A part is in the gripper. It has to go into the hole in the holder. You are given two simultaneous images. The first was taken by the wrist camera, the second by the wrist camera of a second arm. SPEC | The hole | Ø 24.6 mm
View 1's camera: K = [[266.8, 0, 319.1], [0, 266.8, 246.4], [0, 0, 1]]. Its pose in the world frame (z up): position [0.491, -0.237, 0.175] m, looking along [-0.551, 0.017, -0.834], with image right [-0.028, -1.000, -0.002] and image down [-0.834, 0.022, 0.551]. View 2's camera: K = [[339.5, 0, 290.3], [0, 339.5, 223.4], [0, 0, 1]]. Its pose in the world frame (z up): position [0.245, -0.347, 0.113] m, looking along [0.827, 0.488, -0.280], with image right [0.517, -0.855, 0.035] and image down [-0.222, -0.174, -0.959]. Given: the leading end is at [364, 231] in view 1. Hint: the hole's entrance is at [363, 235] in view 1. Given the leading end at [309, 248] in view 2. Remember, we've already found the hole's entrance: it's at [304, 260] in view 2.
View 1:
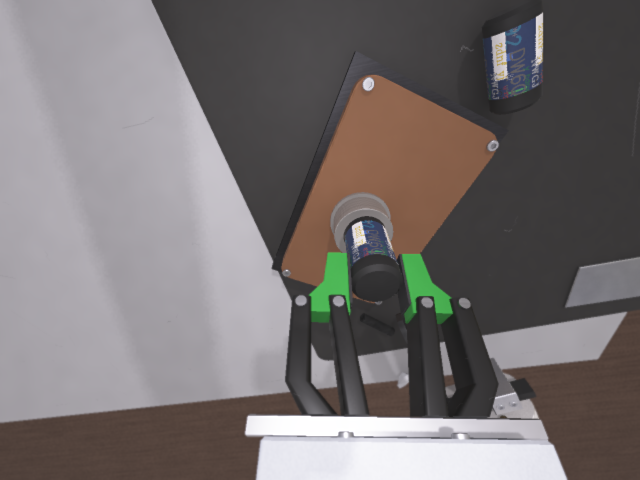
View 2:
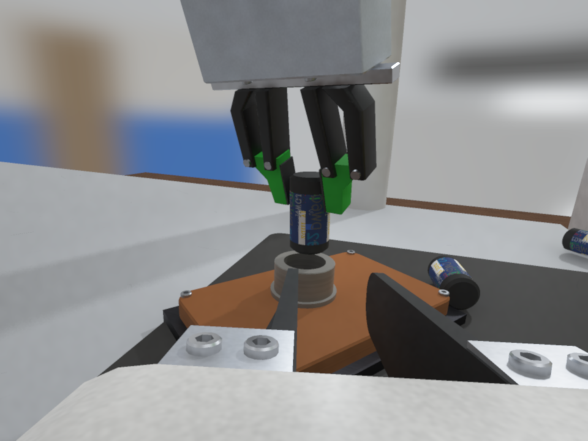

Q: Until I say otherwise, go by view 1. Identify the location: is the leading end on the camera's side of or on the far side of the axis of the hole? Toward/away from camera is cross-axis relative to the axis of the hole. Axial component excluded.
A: Camera's side
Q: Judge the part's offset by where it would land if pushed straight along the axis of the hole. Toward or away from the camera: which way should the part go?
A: Away from the camera
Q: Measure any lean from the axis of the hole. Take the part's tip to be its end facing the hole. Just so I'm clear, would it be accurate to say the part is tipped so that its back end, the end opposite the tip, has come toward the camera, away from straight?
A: No
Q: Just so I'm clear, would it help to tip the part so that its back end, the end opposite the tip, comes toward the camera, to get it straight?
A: Yes
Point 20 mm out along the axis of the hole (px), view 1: [368, 254]
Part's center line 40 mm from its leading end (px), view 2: [310, 181]
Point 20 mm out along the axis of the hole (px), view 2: [306, 227]
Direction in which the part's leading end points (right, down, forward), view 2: [0.00, 0.95, 0.32]
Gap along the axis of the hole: 6 mm
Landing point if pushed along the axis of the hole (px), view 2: [308, 257]
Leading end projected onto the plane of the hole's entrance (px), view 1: [363, 226]
